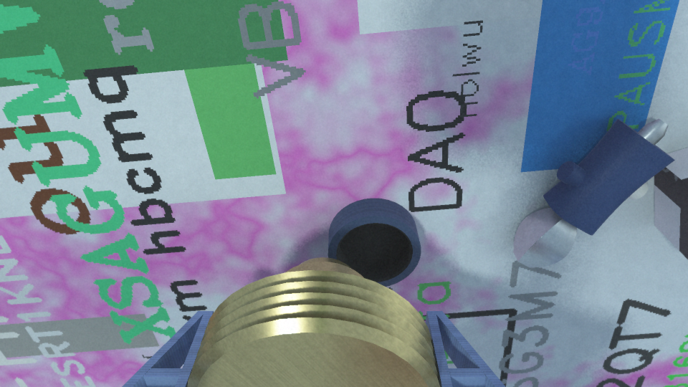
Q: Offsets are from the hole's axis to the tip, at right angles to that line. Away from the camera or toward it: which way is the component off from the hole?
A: away
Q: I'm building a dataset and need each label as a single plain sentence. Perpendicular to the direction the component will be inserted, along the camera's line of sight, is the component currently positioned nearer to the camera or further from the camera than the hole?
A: It is positioned further from the camera.
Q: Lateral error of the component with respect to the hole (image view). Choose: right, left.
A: Left
